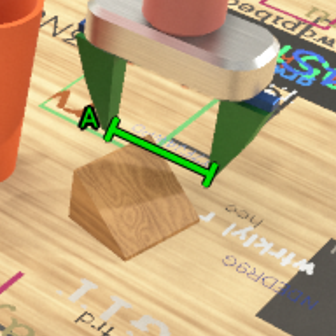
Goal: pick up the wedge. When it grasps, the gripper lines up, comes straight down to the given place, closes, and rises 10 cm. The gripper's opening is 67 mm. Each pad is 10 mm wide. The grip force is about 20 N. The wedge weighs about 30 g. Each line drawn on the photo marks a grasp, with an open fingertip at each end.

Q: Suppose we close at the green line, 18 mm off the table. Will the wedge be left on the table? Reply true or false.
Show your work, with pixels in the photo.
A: Open fingertips: (111, 129) and (210, 174)
Way in: clear.
Between the pads: nothing. They close 3 mm to the side of it.
Answer: true
